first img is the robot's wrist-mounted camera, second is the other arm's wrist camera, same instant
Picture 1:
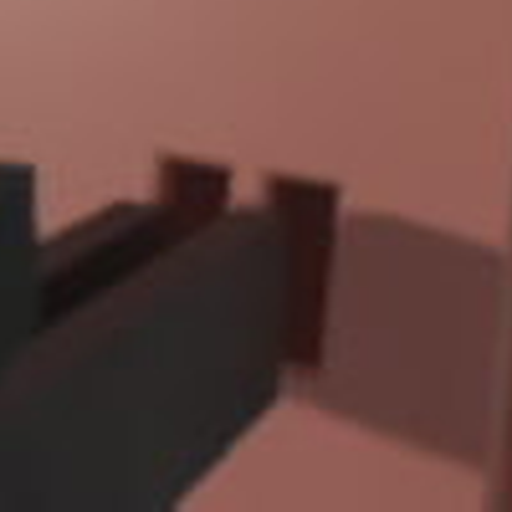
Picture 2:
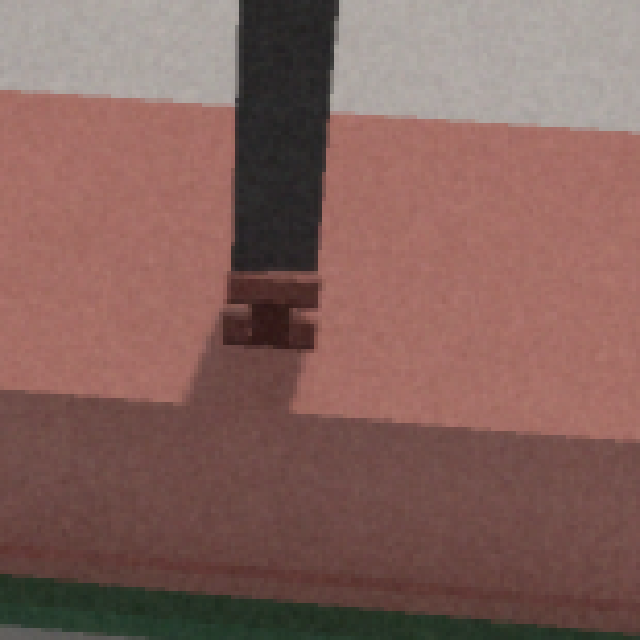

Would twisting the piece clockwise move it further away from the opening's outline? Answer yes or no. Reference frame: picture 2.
No
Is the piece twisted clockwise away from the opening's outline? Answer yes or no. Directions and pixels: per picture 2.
No
